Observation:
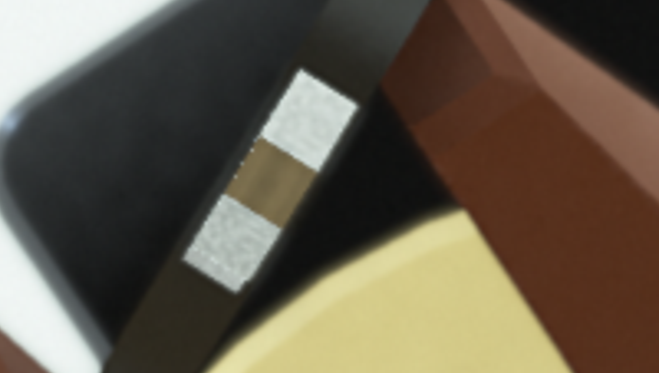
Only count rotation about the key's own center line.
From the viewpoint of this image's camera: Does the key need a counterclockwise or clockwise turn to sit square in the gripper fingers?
clockwise
